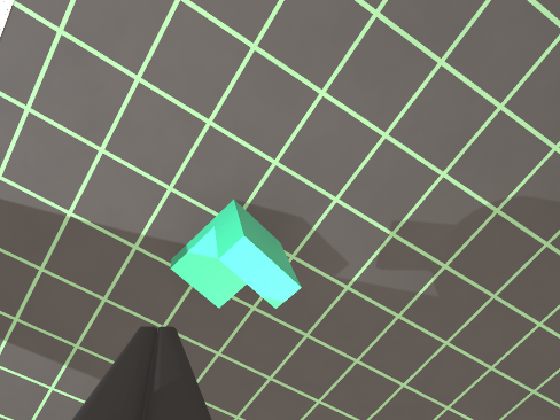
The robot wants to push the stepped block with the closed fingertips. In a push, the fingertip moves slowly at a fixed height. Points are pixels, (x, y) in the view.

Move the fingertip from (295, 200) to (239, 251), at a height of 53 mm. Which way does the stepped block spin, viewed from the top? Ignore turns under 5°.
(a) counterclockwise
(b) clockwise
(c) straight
a
